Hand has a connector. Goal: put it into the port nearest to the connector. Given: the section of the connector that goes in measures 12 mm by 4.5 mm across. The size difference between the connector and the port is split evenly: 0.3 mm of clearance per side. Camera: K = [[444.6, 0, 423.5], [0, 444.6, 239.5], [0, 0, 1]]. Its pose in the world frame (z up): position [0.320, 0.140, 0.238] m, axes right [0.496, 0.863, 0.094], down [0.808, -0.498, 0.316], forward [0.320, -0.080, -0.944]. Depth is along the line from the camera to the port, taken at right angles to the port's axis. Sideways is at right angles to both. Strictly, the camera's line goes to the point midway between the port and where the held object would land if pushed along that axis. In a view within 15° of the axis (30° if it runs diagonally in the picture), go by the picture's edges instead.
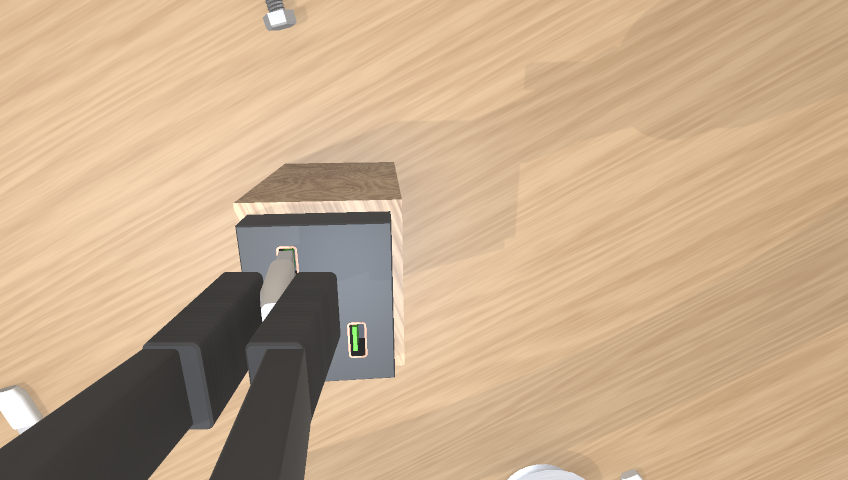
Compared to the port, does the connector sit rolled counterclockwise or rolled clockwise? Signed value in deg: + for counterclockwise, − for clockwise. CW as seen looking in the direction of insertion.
0
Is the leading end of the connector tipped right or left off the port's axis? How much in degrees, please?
5 degrees left
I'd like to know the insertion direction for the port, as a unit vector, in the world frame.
[0.00, 0.00, -1.00]
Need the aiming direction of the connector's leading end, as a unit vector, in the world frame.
[-0.05, -0.09, -0.99]
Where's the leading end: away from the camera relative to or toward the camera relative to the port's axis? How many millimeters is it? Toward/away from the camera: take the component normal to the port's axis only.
0 mm
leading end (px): [287, 268]
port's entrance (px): [288, 266]
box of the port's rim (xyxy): [278, 248, 298, 284]
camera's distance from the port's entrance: 15.1 cm
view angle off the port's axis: 24 degrees
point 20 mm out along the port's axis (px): [274, 293]
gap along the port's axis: 1 mm
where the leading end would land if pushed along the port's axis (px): [288, 266]
